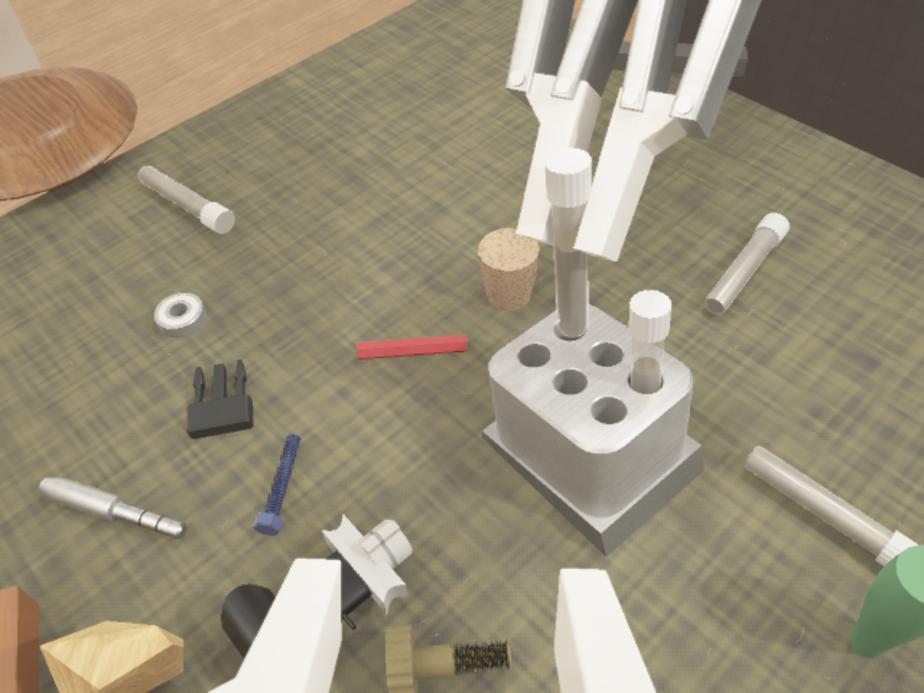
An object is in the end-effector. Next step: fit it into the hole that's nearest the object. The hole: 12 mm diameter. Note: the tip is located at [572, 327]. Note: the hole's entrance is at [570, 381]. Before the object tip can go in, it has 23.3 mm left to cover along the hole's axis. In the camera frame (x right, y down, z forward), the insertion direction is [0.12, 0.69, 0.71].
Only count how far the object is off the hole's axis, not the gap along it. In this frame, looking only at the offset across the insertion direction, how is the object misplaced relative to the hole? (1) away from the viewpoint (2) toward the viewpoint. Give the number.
1
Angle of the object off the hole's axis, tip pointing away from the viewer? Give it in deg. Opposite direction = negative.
0
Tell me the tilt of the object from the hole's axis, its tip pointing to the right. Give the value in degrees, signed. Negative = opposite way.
0
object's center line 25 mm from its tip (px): [571, 270]
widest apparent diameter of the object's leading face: 28 px
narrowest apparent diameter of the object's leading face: 19 px
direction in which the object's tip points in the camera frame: [0.12, 0.69, 0.71]
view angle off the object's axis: 45 degrees
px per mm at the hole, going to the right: 2.9
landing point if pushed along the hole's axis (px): [574, 374]
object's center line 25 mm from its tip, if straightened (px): [571, 270]
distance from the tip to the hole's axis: 3.5 mm
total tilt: 0 degrees
